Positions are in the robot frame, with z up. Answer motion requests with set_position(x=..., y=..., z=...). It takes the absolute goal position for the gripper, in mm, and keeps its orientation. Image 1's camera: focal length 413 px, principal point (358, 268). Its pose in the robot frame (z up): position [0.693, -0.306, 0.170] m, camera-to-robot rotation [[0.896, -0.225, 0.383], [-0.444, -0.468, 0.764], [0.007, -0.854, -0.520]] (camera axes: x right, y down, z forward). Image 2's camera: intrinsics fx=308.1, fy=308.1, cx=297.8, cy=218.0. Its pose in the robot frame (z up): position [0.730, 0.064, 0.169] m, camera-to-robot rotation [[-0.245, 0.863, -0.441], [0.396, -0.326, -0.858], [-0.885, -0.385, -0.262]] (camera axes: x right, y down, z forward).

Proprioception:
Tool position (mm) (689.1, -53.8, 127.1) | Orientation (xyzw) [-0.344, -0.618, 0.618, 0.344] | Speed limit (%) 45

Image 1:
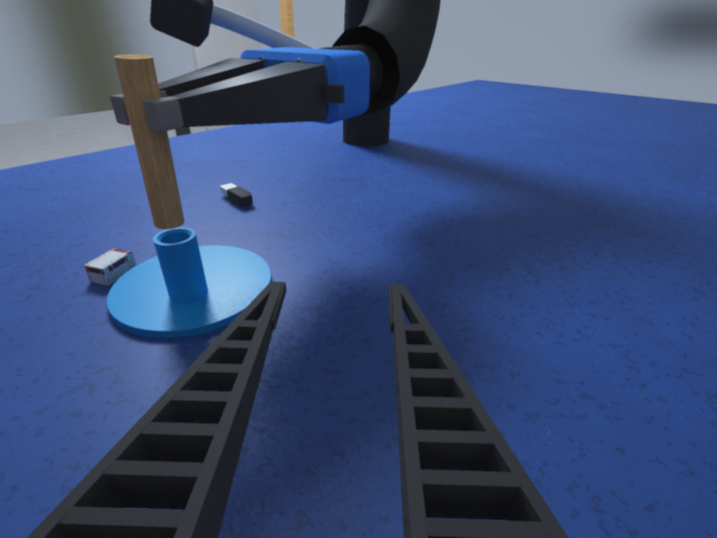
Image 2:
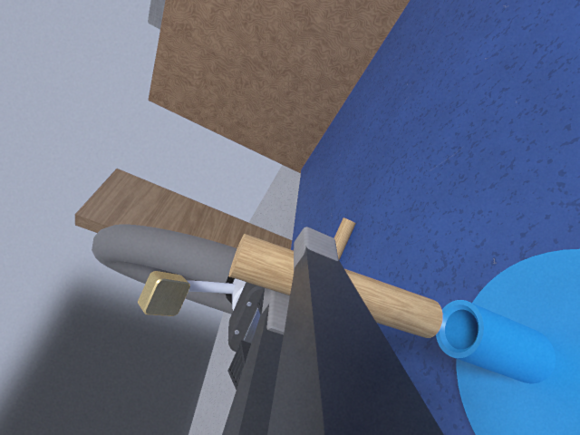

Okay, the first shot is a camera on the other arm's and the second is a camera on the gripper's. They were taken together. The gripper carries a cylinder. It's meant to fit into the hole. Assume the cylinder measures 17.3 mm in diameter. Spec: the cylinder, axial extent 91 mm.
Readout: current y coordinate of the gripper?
-53.8 mm
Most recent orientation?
[-0.344, -0.618, 0.618, 0.344]
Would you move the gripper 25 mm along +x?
set_position(x=714.1, y=-53.8, z=127.1)
